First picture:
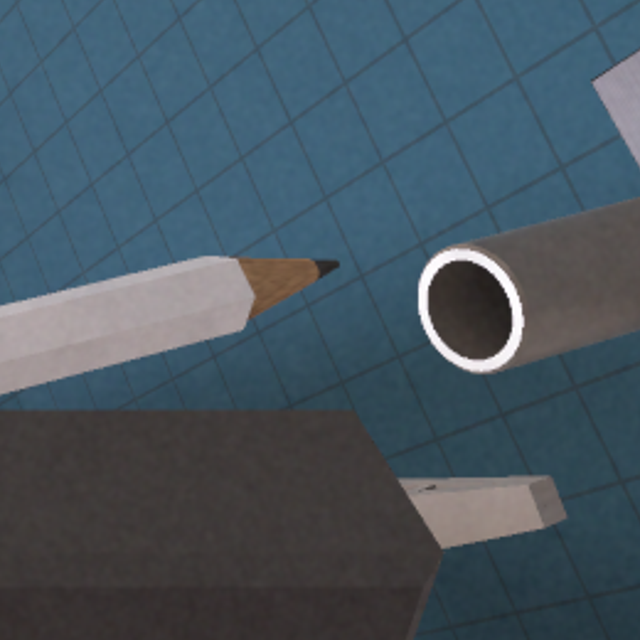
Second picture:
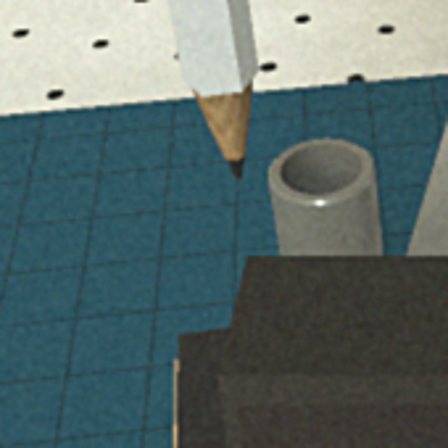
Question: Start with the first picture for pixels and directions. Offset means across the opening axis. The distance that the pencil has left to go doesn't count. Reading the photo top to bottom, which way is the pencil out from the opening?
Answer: Toward the top
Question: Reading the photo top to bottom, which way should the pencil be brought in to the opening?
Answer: Toward the bottom
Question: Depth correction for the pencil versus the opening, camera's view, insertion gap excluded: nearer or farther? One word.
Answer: nearer
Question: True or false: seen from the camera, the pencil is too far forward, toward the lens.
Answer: False
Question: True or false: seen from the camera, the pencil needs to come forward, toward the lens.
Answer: True
